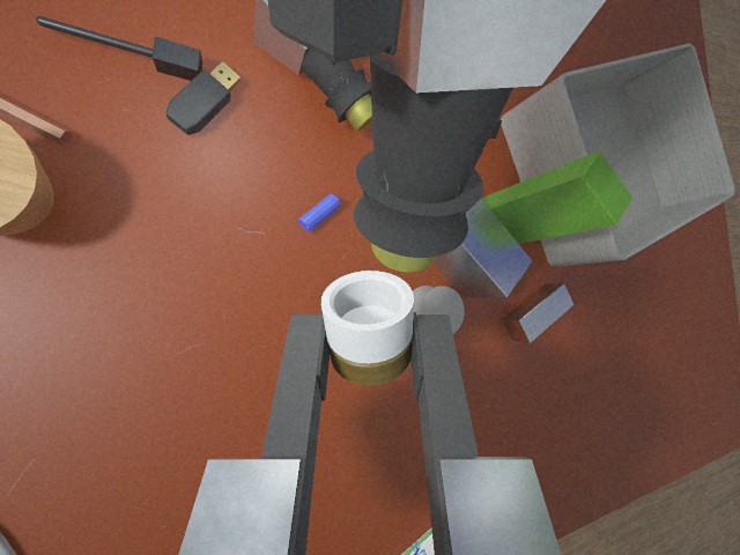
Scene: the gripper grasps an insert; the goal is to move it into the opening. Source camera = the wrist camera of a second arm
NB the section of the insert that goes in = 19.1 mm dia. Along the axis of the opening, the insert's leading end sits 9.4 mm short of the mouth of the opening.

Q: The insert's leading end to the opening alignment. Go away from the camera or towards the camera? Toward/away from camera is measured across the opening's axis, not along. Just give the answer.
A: Towards

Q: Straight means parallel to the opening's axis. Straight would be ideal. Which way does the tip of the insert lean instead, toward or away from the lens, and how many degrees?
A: Away from the lens, 12°

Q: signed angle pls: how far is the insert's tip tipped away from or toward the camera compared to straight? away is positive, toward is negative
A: +12°

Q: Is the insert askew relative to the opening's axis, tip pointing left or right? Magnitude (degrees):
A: 7° left

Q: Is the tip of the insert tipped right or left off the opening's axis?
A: Left

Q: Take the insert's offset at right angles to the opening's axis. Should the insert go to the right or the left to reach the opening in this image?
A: The left

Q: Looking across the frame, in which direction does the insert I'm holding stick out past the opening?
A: To the right.

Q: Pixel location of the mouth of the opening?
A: (367, 297)

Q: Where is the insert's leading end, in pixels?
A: (404, 248)

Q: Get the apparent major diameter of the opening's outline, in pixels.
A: 69

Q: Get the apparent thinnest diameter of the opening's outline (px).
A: 44

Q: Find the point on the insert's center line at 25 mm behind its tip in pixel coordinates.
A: (420, 171)

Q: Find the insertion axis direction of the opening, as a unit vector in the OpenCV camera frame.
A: [0.05, 0.80, 0.60]

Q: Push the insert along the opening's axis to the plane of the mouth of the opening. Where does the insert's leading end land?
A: (404, 275)

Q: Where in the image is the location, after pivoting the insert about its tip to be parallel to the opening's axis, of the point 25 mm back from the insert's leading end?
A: (405, 161)

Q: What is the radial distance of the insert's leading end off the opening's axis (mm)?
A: 14.9
